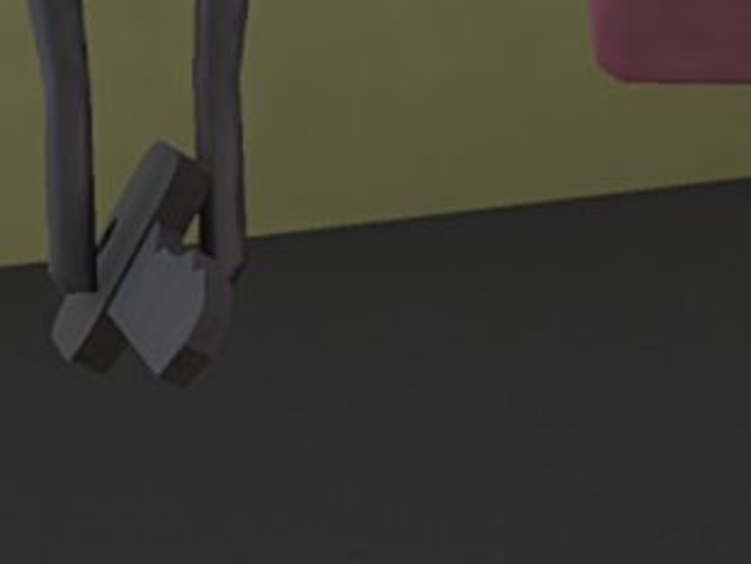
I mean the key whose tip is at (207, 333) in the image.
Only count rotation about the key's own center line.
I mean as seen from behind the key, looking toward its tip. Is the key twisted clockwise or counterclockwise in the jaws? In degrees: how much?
Counterclockwise, 30°
